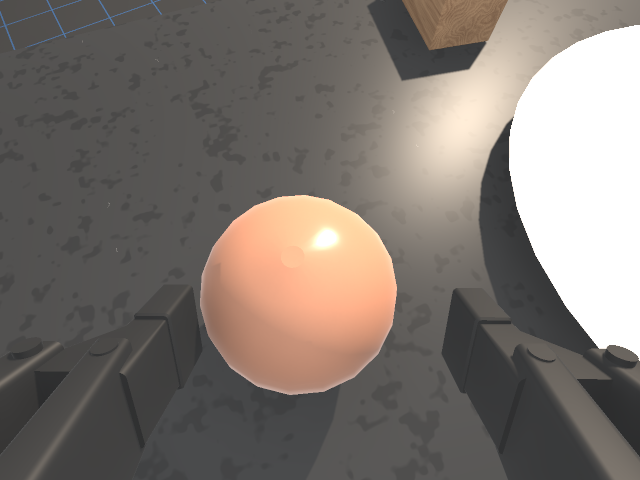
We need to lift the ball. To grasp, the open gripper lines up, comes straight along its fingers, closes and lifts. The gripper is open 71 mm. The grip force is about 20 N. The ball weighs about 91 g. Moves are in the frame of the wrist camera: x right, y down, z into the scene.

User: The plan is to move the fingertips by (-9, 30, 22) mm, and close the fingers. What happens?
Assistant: It slips out as the fingers close.

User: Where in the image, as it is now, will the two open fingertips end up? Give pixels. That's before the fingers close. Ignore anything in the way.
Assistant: (196, 386) and (396, 389)

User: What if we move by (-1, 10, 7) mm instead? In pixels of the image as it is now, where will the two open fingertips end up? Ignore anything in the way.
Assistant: (204, 347) and (434, 350)

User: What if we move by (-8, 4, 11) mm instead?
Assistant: (185, 323) and (406, 326)

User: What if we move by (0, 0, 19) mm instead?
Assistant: (219, 305) and (423, 308)

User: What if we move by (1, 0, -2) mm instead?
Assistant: (201, 321) and (453, 324)

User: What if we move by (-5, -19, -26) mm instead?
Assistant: (124, 257) and (471, 261)

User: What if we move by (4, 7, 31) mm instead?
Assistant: (241, 317) and (425, 319)

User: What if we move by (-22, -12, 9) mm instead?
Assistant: (141, 275) and (365, 278)
